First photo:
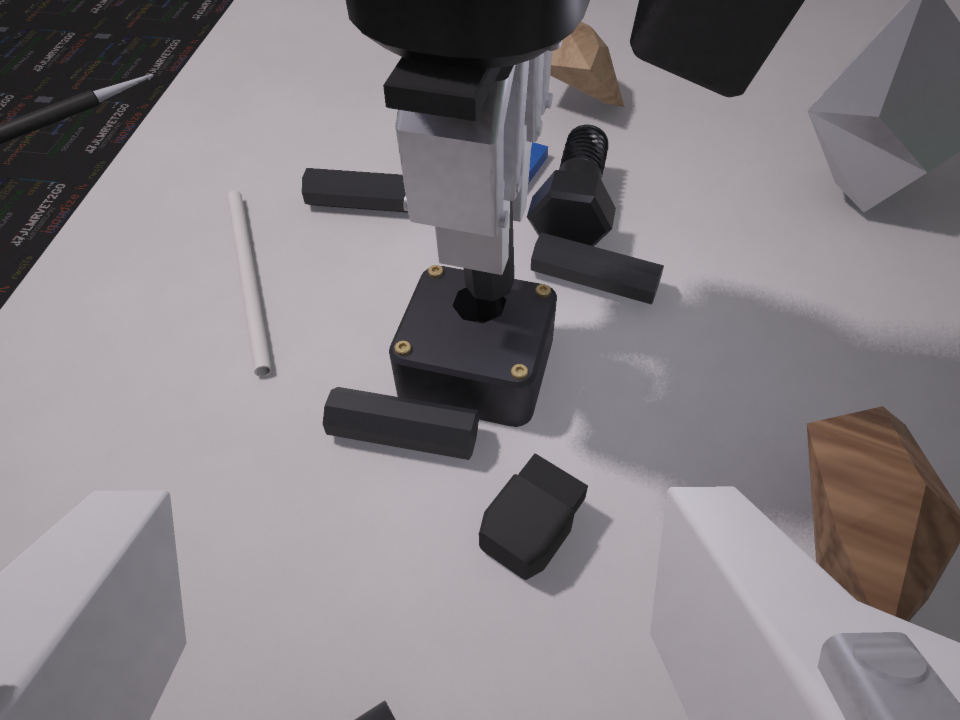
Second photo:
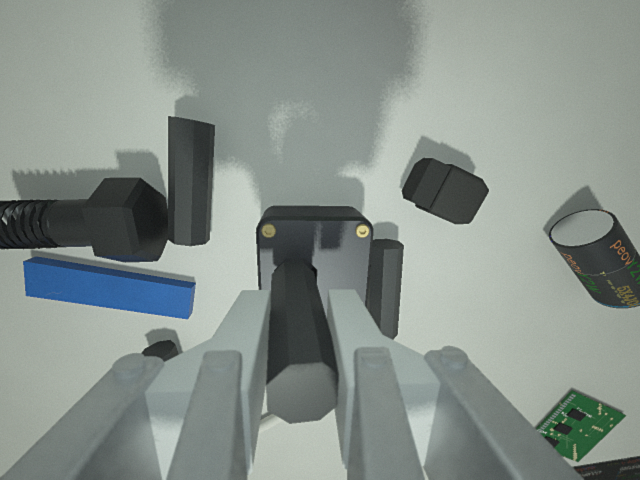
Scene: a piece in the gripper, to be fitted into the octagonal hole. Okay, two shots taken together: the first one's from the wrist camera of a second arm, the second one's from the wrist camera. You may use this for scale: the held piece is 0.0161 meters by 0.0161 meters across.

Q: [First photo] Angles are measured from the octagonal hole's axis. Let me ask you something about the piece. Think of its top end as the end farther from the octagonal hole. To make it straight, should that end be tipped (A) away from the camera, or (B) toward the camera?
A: A

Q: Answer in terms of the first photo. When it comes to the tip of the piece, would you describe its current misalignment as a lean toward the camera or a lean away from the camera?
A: Away

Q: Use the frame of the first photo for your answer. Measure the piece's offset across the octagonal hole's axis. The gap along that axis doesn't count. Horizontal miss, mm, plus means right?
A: 3.9 mm

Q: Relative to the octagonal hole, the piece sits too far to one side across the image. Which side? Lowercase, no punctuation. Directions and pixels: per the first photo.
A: right
